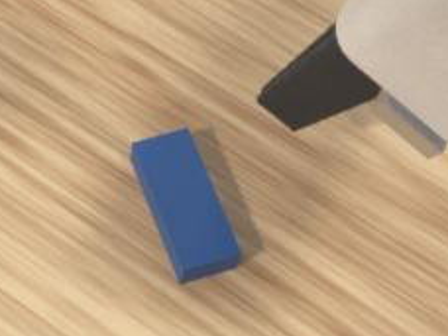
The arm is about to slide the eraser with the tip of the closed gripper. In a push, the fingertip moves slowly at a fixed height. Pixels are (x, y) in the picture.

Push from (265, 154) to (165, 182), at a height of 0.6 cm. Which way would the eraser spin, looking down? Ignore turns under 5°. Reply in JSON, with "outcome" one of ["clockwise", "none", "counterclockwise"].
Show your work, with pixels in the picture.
In the picture, it goes mostly left.
The center of mass is at (183, 205).
The push's line passes above the center of mass.
Pushing left, above the center of mass, turns it counterclockwise.
Answer: {"outcome": "counterclockwise"}
